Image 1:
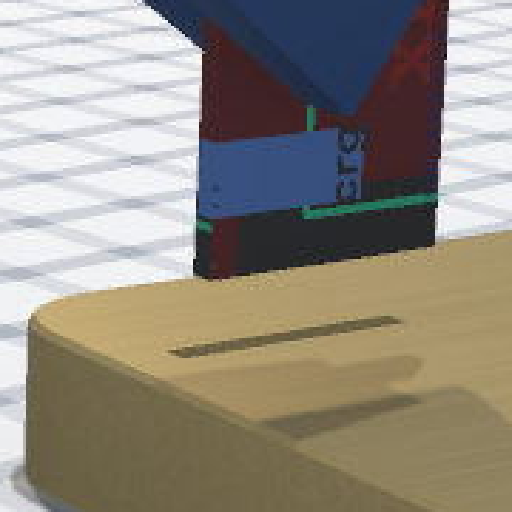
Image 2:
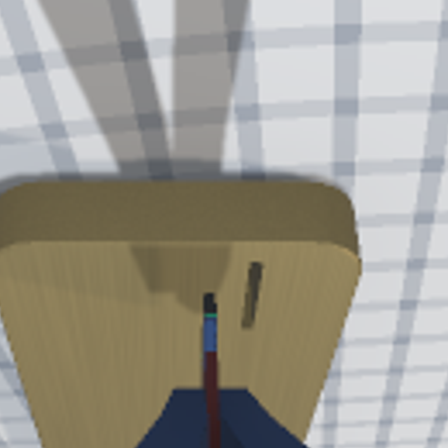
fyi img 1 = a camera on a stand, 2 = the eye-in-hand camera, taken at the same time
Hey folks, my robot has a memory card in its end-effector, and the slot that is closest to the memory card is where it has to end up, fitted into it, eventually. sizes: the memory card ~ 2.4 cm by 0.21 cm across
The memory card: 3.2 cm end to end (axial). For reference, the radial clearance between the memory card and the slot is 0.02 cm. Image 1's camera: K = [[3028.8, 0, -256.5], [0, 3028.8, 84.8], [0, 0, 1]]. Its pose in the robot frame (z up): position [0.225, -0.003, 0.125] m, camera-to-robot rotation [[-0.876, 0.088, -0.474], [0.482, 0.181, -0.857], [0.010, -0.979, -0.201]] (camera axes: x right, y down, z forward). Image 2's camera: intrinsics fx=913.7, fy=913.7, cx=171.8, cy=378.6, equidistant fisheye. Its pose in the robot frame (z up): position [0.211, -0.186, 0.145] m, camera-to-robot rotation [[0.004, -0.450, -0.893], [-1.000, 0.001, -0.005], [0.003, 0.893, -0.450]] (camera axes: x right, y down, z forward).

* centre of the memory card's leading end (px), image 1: (316, 261)
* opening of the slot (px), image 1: (288, 336)
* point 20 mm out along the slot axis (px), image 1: (299, 111)
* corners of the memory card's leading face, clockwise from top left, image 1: (193, 276), (418, 242), (435, 247), (209, 282)
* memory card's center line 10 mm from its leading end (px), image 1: (322, 144)
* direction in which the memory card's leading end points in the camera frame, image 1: [-0.01, 0.98, 0.20]
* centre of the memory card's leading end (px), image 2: (208, 327)
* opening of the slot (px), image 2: (251, 298)
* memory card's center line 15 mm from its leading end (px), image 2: (209, 401)
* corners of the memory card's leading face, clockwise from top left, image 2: (203, 293), (215, 293), (211, 358), (200, 358)
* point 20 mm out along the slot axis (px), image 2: (256, 390)
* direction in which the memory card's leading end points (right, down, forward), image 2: [0.00, -0.89, 0.45]
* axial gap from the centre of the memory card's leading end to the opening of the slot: 0.94 cm
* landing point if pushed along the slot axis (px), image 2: (206, 284)
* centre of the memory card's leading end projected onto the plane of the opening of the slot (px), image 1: (311, 370)
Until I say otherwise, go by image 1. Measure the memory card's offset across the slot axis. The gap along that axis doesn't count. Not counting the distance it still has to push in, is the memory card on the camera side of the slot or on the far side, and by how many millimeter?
On the camera side, 9.8 mm.
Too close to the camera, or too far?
Too close.
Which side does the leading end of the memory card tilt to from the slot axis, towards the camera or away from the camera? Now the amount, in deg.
0°
